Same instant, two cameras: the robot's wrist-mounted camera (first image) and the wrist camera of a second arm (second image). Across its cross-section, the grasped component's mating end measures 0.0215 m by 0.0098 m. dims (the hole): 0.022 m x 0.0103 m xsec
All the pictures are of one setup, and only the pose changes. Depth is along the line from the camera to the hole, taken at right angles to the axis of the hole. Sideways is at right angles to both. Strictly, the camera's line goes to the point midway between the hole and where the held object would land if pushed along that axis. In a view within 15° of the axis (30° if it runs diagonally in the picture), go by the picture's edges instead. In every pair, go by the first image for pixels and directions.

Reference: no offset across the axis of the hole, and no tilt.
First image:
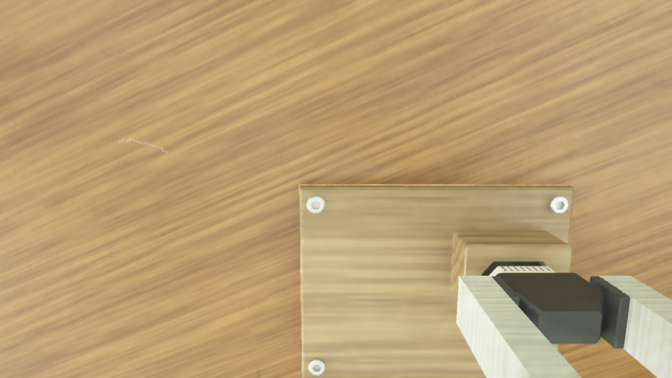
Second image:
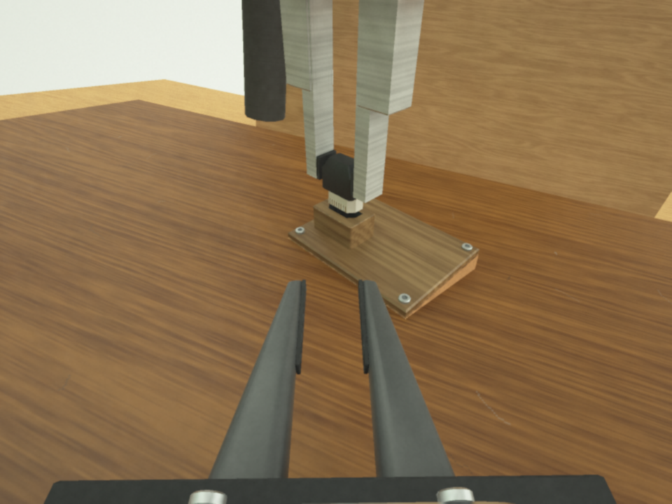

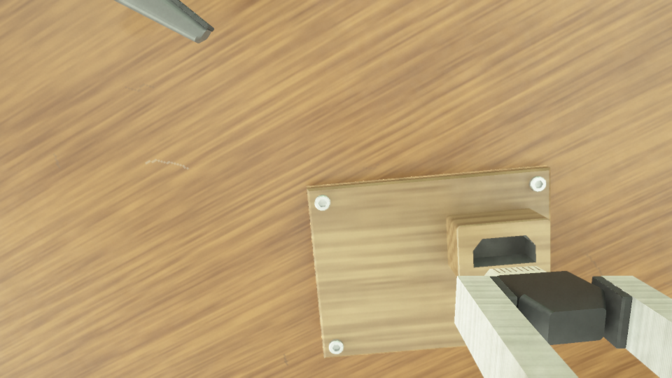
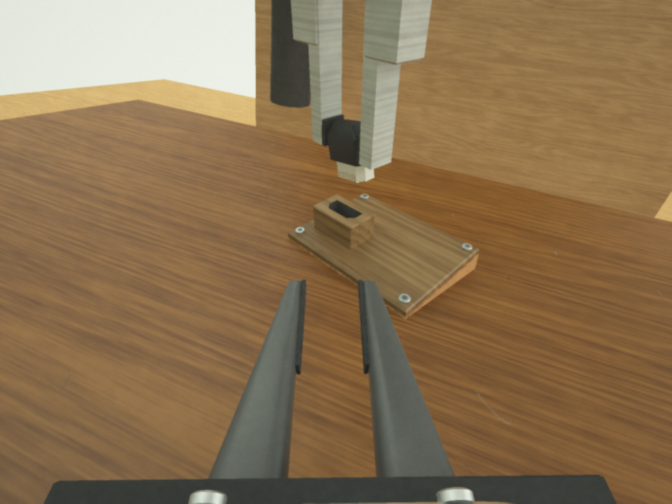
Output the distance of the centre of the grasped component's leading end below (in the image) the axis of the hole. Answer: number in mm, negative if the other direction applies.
2.1

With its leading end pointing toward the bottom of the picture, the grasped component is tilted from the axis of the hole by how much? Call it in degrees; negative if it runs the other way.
1

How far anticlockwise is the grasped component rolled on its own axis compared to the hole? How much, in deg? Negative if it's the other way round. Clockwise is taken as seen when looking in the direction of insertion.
-5
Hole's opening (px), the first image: x=504, y=251
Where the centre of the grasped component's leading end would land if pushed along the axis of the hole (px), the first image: x=486, y=256
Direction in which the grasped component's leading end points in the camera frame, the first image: [-0.18, -0.17, 0.97]

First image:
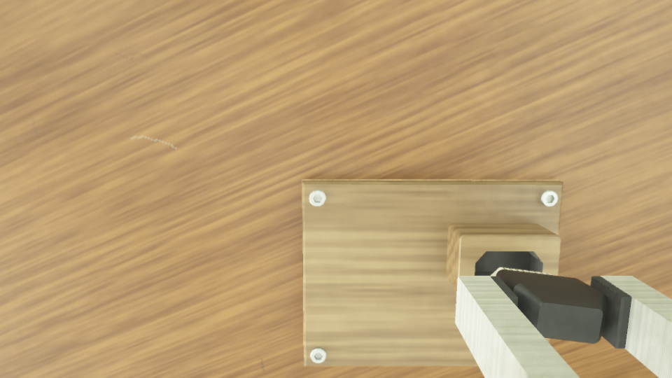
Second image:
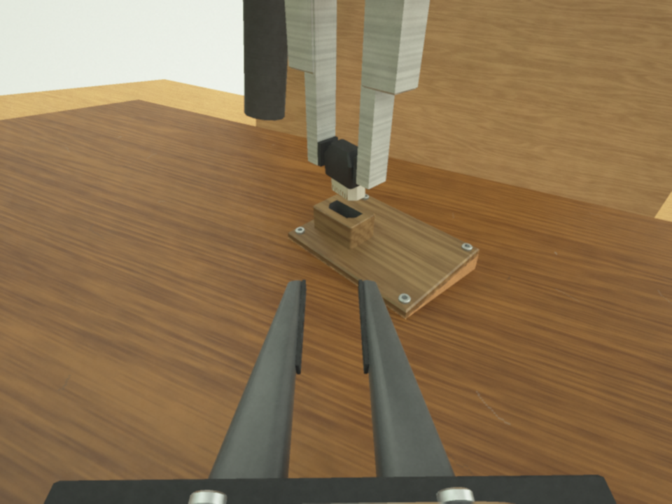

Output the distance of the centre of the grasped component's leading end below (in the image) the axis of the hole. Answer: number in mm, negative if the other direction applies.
2.3

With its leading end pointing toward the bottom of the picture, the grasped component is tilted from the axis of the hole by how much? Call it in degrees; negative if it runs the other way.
4

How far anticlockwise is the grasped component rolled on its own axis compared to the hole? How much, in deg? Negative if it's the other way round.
-7
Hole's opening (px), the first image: x=509, y=266
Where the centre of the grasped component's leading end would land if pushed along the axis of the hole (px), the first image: x=508, y=273
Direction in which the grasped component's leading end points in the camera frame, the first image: [0.00, -0.10, 1.00]
